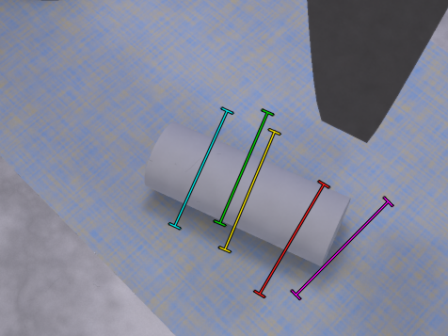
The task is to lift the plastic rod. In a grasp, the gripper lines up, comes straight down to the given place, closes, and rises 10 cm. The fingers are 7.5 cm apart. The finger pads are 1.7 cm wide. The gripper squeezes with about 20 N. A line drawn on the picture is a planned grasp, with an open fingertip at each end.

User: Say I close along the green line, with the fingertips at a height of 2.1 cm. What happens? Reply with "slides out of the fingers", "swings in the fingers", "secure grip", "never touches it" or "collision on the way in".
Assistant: secure grip
